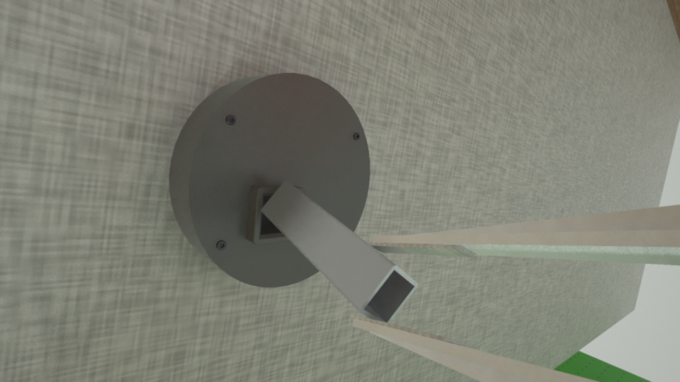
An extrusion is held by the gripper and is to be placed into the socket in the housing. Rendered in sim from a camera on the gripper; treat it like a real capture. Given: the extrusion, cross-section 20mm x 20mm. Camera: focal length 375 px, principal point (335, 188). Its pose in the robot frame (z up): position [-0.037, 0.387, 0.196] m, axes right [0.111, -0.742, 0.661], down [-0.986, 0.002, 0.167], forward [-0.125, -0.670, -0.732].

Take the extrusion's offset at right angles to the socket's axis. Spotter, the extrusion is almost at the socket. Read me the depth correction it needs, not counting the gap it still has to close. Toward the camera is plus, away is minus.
-2.6 mm
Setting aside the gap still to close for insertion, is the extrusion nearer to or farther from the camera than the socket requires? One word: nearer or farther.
nearer
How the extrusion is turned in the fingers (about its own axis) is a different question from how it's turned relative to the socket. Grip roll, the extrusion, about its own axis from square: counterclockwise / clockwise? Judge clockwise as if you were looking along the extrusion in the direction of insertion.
Clockwise
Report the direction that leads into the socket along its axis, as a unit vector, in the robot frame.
[0.00, 0.00, -1.00]
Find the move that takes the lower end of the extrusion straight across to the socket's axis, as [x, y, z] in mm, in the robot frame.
[-6.6, -0.5, 0.0]
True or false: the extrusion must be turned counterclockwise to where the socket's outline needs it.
True
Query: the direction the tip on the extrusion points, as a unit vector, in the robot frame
[0.21, -0.09, -0.97]
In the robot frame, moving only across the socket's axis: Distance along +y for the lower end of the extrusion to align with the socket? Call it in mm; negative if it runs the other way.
-0.5
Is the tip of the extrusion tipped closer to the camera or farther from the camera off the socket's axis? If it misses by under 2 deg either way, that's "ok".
ok
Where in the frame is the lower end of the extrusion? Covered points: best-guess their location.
(285, 204)
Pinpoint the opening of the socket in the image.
(280, 215)
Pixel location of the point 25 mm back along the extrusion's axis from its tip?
(310, 226)
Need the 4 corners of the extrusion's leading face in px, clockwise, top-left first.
(285, 179), (309, 199), (285, 228), (259, 210)
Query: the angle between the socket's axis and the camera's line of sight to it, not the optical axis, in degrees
36
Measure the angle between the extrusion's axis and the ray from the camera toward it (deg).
37
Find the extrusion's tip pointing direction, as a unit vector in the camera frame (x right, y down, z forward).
[-0.55, -0.37, 0.75]
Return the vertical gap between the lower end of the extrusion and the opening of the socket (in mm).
4.4
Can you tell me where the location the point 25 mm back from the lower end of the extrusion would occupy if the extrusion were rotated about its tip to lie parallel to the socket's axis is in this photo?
(316, 215)
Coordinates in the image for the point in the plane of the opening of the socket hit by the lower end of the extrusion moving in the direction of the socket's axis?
(281, 203)
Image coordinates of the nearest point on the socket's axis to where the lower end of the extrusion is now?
(285, 217)
